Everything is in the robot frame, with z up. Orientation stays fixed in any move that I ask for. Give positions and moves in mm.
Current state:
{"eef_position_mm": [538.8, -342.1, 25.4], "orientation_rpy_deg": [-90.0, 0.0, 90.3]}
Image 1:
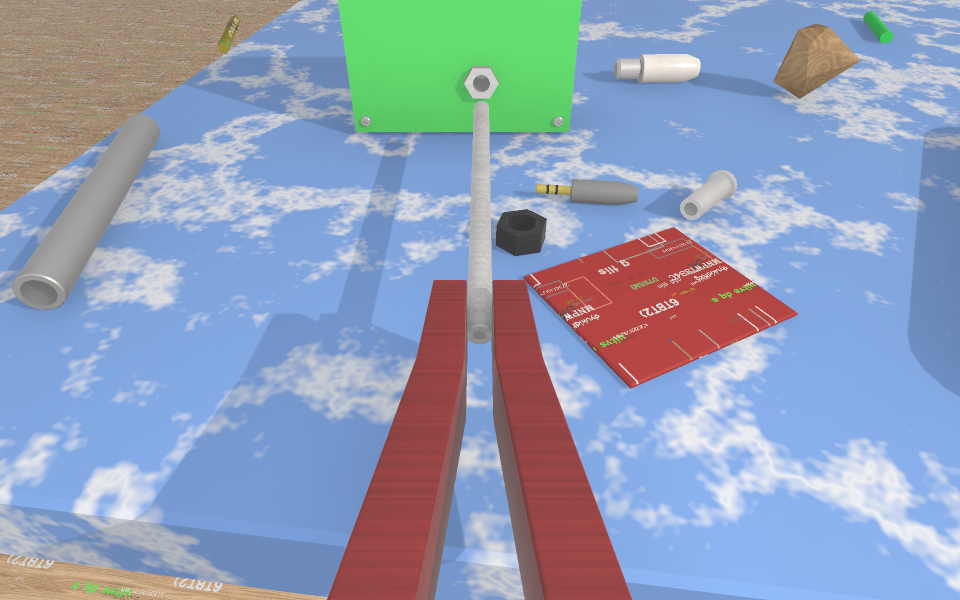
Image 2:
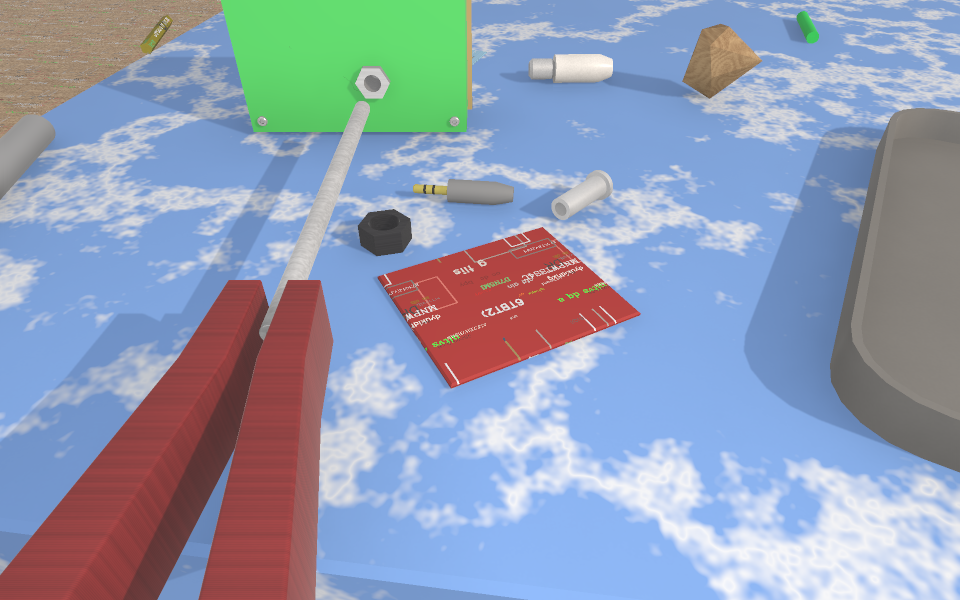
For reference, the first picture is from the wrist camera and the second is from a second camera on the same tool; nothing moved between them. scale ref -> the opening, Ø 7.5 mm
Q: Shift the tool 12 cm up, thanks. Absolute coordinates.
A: [538.8, -342.1, 145.4]
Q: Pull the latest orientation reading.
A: [-90.0, 0.0, 90.3]
